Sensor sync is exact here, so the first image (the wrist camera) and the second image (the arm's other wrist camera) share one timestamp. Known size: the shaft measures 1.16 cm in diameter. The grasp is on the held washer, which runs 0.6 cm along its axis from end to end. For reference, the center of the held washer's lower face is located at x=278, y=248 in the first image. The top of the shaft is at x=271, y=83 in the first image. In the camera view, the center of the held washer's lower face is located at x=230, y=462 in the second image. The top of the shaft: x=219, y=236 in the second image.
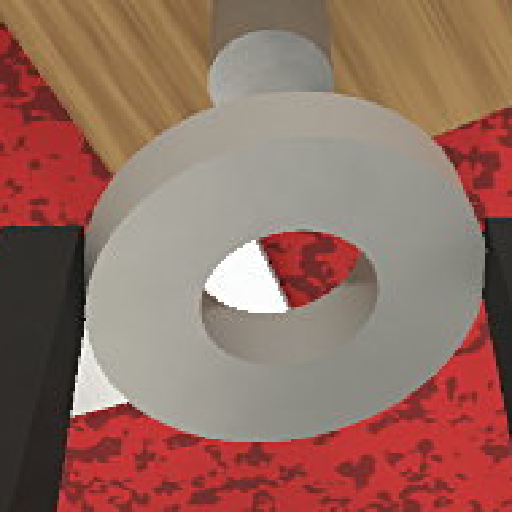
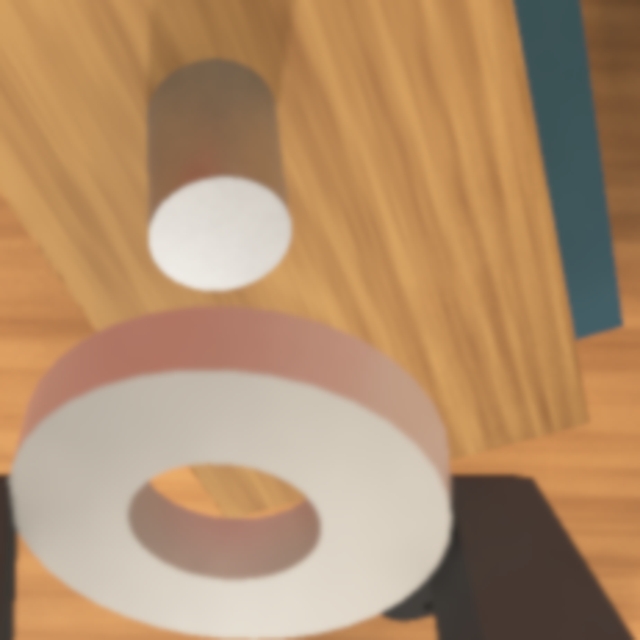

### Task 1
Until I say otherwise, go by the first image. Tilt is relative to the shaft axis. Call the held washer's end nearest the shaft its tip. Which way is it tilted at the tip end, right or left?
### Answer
left

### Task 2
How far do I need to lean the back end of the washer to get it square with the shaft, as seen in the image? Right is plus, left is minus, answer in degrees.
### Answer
-8°
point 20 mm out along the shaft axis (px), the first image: x=272, y=226
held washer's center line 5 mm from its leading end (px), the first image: x=288, y=294
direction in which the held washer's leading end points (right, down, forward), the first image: [-0.15, -0.49, 0.86]
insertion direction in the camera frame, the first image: [-0.01, -0.48, 0.88]
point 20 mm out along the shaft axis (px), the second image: x=234, y=424
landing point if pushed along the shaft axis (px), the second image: x=214, y=241
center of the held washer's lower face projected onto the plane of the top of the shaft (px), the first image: x=275, y=79
